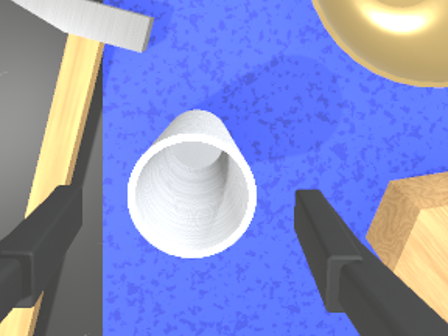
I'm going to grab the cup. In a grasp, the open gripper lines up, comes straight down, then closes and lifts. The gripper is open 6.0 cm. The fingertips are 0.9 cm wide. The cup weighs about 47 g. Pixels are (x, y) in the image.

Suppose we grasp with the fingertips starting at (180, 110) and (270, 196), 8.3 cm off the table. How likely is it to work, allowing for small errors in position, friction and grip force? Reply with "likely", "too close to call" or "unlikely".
unlikely
